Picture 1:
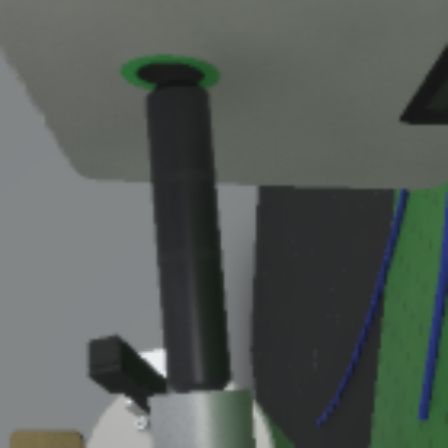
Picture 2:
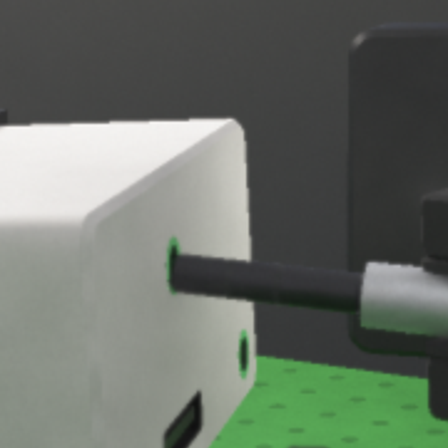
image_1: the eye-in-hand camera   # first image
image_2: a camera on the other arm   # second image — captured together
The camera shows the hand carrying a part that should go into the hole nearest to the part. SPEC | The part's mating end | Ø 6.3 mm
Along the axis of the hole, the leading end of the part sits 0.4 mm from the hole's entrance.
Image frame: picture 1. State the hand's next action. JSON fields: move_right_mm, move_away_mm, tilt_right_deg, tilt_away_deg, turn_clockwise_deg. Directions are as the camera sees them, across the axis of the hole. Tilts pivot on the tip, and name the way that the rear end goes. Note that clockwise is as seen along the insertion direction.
{"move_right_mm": -0.7, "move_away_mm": -2.5, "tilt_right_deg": -6, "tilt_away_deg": 0, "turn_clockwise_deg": 0}
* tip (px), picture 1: [176, 88]
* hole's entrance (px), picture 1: [170, 74]
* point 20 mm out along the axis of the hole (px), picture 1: [162, 283]
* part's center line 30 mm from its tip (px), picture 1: [200, 392]
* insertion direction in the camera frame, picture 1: [0.04, -1.00, 0.03]
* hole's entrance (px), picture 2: [173, 265]
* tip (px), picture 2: [172, 272]
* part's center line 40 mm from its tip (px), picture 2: [433, 302]
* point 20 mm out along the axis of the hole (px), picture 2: [299, 266]
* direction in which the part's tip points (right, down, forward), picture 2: [-0.93, -0.10, 0.35]
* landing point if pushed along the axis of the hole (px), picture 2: [170, 272]
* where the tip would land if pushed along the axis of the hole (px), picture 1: [176, 84]
